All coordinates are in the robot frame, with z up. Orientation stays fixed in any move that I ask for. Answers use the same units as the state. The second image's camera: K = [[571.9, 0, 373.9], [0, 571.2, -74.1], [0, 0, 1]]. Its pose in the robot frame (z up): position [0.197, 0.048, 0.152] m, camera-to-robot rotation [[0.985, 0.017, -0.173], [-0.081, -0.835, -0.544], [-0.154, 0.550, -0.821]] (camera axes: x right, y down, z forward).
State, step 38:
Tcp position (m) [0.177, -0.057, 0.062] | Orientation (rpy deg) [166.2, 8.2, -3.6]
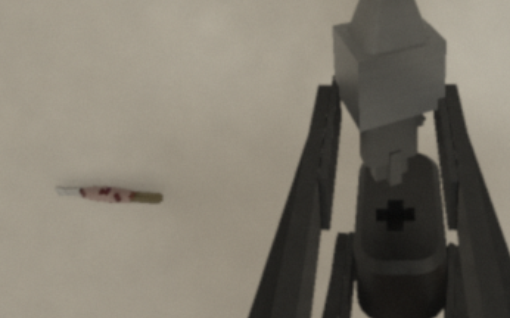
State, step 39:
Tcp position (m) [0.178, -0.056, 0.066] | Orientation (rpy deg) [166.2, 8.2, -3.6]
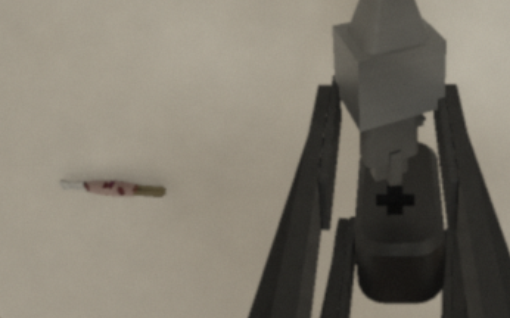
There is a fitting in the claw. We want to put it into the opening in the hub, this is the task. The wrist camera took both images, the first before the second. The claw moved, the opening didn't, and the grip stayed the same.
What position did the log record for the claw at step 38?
[0.177, -0.057, 0.062]
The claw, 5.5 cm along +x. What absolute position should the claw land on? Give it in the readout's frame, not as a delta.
[0.233, -0.056, 0.066]
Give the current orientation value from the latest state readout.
[166.2, 8.2, -3.6]
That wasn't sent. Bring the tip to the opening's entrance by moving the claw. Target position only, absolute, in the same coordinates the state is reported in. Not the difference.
[0.179, -0.065, 0.067]
